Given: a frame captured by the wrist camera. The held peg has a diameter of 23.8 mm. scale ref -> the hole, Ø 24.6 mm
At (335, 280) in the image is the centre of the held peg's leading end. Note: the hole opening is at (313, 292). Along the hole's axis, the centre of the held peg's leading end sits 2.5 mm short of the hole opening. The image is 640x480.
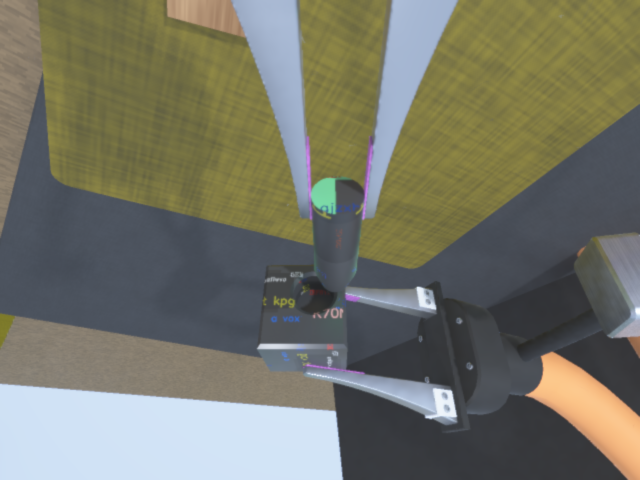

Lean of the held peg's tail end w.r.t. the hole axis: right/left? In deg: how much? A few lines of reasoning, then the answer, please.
Tip at (335, 280)
50 mm back along its center line: (336, 226)
If it were straight, that would be at (334, 231)
The difference has a component of 3.1 px right
At about 2.06 px/mm, that's 3.1 / 2.06 = 1.5 mm
Its tail end leans asin(1.5 / 50) = 2° that way, so its tip points left
Answer: Right, 2°
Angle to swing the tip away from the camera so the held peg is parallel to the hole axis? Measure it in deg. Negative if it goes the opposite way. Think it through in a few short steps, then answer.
Tip at (335, 280)
50 mm back along its center line: (336, 226)
If it were straight, that would be at (334, 231)
The difference has a component of 5.2 px farther from the camera
At about 1.65 px/mm, that's 5.2 / 1.65 = 3.2 mm
Its tail end leans asin(3.2 / 50) = 4° that way, so its tip points closer to the camera
Answer: 4
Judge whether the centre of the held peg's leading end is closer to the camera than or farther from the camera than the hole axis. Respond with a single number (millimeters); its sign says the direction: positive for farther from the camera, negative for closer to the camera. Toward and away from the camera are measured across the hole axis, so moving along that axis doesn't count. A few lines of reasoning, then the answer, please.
Tip at (335, 280), hole at (313, 292)
Gap along the axis ≈ 2.5 mm
Pushed straight in, it lands at (335, 282)
Its miss has a component of 8.1 px farther from the camera
Scale that way ≈ 1.49 px/mm
Offset = 8.1 / 1.49 = 5.4 mm
Answer: 5.4
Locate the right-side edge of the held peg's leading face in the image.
(348, 280)
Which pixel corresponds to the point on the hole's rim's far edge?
(312, 274)
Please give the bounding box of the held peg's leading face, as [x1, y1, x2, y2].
[322, 269, 348, 292]
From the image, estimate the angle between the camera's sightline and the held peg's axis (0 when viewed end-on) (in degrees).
32°
